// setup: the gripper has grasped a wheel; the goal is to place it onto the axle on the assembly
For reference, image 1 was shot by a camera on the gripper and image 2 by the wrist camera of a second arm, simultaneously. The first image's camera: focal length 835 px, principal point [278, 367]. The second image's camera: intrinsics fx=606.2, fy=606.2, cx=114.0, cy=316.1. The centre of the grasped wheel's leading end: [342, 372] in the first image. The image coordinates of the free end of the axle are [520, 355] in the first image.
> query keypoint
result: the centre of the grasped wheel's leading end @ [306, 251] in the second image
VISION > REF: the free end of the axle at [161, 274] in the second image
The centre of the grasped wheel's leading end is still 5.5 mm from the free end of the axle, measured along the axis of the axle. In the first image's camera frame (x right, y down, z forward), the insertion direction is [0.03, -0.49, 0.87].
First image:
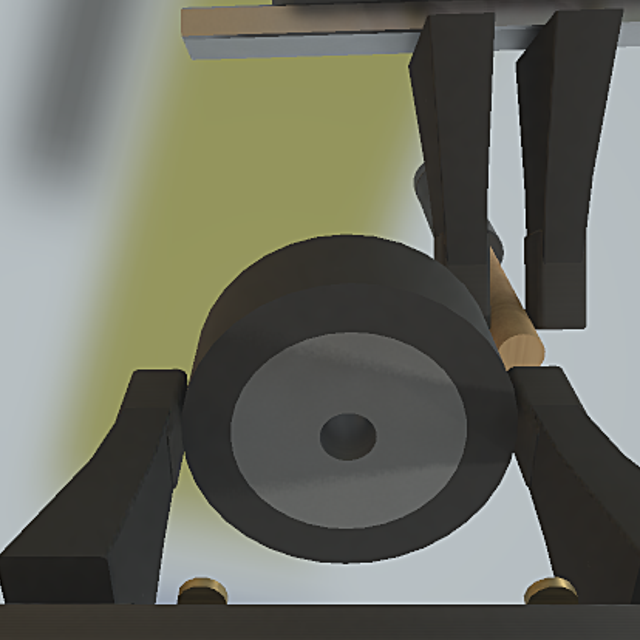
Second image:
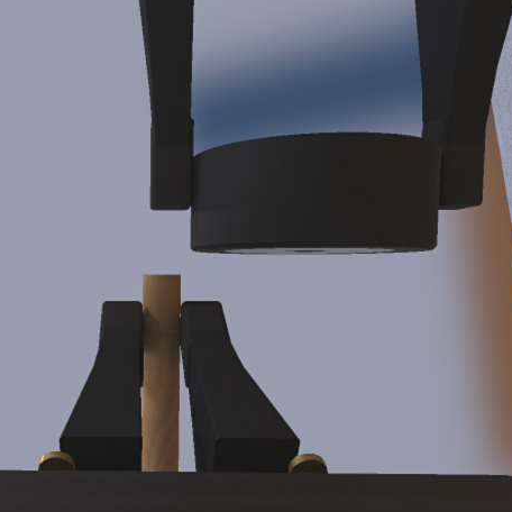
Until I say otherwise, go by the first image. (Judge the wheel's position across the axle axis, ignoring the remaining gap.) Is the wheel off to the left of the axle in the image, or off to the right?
It's off to the left.

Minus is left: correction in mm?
31.8 mm
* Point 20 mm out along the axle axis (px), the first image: [548, 413]
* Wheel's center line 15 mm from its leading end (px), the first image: [346, 417]
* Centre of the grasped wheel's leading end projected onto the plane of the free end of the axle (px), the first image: [341, 358]
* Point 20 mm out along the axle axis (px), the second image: [162, 187]
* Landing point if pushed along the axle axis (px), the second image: [305, 274]

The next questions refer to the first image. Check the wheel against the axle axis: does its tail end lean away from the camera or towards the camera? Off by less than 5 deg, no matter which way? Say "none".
none
